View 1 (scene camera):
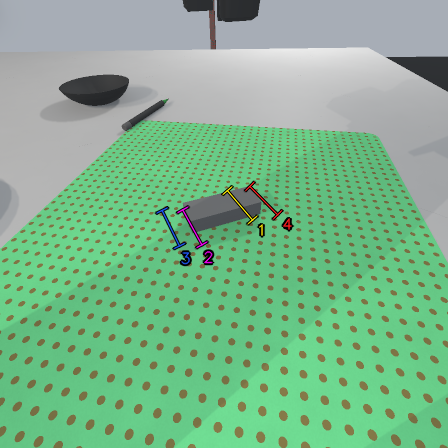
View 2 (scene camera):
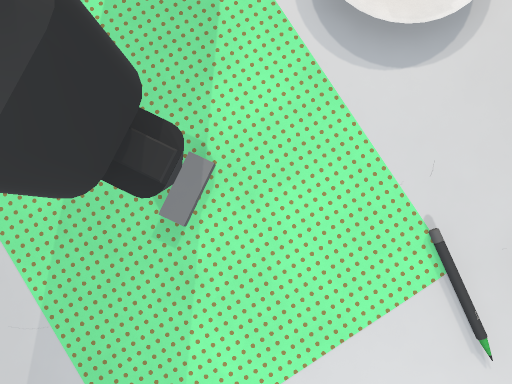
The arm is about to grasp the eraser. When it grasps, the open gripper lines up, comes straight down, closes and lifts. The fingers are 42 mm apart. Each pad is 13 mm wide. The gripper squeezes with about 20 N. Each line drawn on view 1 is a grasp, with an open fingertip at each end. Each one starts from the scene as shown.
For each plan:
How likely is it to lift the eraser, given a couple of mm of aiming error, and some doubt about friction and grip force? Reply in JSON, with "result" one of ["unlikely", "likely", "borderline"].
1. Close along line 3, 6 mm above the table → {"result": "unlikely"}
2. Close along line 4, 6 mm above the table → {"result": "unlikely"}
